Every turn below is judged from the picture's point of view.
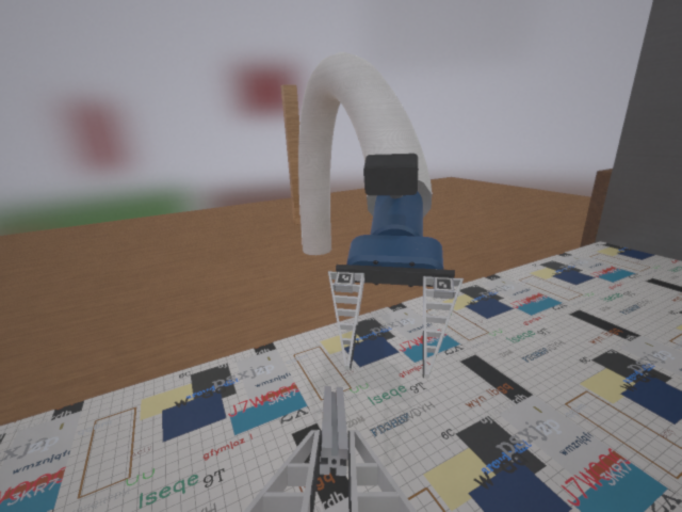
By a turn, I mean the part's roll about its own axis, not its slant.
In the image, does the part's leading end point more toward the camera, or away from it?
Away
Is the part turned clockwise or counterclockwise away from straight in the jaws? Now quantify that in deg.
6° clockwise
